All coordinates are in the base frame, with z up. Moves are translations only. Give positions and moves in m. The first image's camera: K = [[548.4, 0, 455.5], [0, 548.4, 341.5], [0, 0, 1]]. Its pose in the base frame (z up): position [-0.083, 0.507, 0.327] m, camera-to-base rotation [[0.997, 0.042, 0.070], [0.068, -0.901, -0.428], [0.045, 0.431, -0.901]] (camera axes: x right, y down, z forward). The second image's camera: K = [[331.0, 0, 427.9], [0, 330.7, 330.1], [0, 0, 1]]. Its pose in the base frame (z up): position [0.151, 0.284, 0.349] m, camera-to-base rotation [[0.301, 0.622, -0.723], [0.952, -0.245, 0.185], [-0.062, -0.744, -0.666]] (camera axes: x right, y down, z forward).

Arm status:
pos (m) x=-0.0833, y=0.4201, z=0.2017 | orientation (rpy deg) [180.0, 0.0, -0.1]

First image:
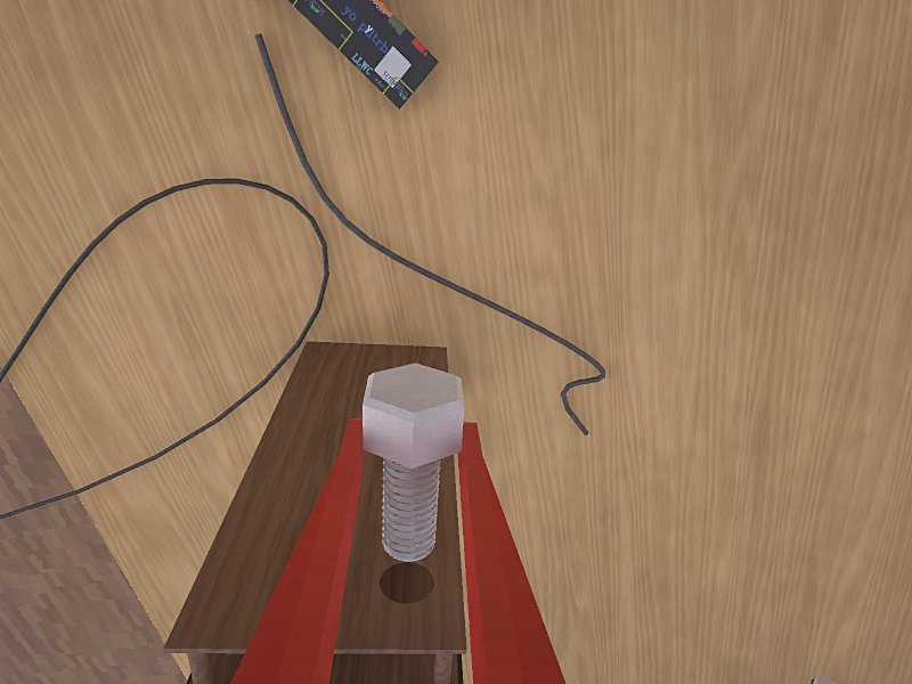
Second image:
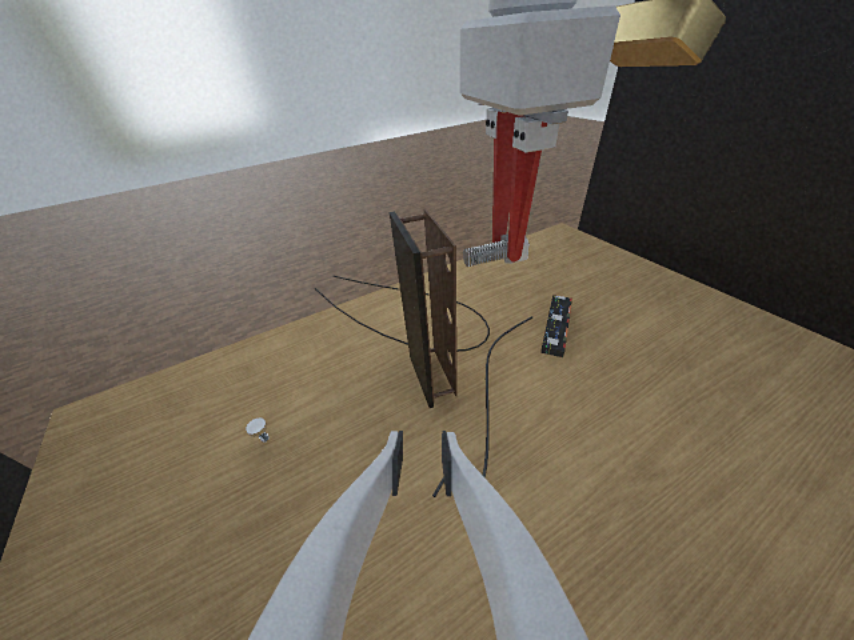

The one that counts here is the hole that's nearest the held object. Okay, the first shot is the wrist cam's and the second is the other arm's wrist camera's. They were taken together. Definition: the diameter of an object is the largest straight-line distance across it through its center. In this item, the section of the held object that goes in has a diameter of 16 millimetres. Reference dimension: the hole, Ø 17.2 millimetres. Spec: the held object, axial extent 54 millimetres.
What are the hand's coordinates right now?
x=-0.0833, y=0.4201, z=0.2017
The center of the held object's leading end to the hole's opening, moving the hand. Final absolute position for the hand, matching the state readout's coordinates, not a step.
x=-0.0833, y=0.4047, z=0.2020
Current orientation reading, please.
[180.0, 0.0, -0.1]
